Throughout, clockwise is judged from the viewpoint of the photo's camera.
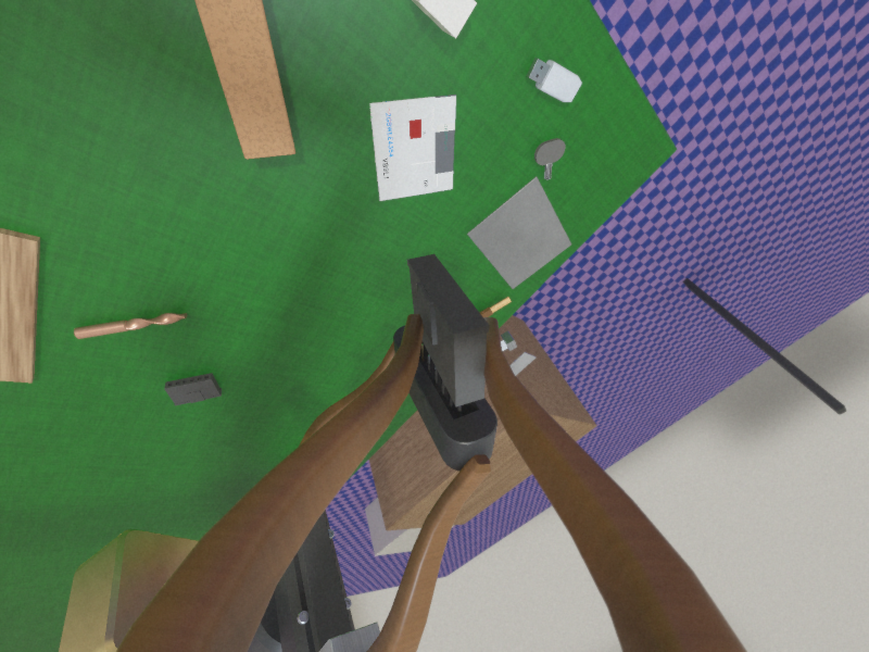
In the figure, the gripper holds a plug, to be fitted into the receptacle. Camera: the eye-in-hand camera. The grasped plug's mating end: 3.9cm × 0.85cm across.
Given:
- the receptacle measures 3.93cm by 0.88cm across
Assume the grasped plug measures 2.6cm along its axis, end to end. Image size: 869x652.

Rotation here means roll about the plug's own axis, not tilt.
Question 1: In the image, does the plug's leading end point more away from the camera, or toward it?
away
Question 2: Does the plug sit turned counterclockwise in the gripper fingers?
yes
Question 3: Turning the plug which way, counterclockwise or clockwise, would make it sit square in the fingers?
clockwise
